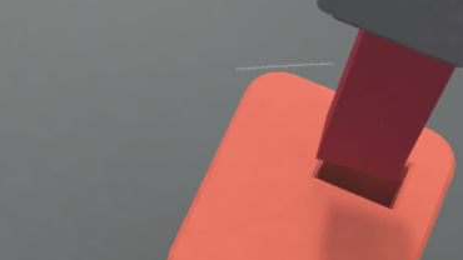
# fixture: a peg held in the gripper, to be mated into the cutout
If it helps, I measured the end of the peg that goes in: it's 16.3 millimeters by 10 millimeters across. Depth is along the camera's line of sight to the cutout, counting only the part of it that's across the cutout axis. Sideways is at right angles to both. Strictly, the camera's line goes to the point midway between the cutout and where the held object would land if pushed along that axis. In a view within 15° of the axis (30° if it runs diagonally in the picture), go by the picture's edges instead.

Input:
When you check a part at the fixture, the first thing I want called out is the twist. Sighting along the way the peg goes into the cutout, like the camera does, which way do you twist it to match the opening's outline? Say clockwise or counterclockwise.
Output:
clockwise
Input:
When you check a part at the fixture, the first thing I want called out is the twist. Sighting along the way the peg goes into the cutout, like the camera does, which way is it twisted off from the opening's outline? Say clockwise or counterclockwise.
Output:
counterclockwise
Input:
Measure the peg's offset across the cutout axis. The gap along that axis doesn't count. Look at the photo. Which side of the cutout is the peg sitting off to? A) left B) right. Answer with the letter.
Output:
A
